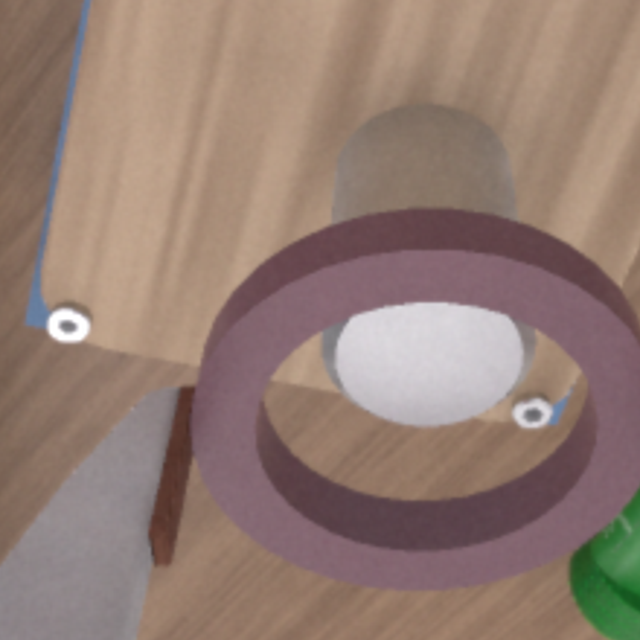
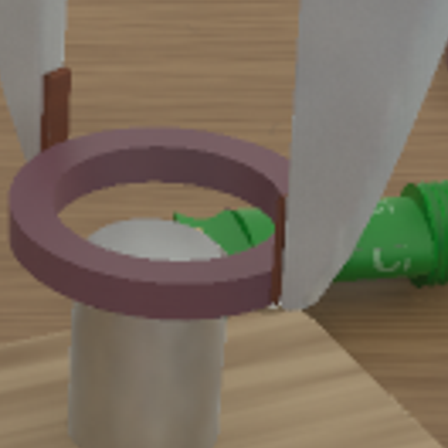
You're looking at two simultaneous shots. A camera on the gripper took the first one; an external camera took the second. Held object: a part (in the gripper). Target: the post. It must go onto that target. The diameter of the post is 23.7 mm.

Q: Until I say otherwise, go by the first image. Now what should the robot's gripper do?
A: It's lined up and straight, so slide it straight on.
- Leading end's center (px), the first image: [425, 386]
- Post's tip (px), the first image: [429, 358]
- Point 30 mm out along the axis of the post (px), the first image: [438, 628]
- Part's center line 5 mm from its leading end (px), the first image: [426, 424]
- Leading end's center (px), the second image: [166, 238]
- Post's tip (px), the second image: [152, 251]
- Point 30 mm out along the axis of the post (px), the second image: [163, 75]
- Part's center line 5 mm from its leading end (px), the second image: [167, 209]
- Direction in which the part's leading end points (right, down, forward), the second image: [0.00, 0.89, 0.46]
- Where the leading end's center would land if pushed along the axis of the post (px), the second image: [165, 248]
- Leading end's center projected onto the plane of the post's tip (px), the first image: [425, 374]
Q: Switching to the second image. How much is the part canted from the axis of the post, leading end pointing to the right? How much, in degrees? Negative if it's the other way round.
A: 0
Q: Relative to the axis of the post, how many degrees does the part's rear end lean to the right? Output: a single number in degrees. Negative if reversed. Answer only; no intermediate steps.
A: 0
